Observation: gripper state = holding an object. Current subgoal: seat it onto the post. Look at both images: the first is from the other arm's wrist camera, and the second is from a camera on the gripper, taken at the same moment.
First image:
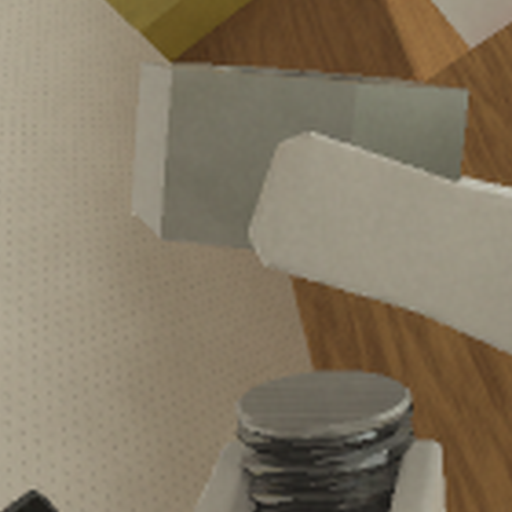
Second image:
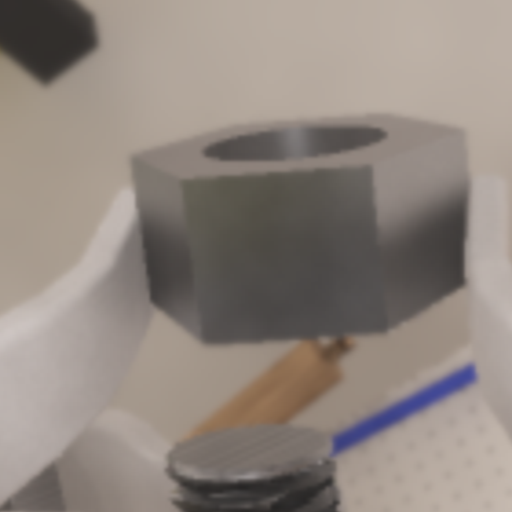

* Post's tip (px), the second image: (248, 445)
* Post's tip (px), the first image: (322, 396)
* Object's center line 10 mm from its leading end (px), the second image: (301, 205)
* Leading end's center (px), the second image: (310, 293)
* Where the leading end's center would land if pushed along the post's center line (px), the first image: (297, 374)
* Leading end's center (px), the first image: (287, 228)
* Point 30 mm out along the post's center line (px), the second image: (222, 181)
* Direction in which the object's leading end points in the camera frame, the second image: [0.06, 0.98, 0.16]
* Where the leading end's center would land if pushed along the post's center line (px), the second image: (325, 441)
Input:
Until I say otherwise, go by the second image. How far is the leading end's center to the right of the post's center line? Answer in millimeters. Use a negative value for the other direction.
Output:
9
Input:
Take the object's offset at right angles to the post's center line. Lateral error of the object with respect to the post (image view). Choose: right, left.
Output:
Right
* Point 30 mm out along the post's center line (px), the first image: (305, 117)
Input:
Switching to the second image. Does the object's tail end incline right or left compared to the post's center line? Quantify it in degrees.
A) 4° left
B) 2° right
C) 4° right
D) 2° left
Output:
D
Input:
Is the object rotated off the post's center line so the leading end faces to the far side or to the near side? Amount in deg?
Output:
Far side, 8°
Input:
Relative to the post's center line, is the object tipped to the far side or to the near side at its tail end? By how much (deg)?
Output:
Near side, 8°
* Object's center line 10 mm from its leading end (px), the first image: (294, 138)
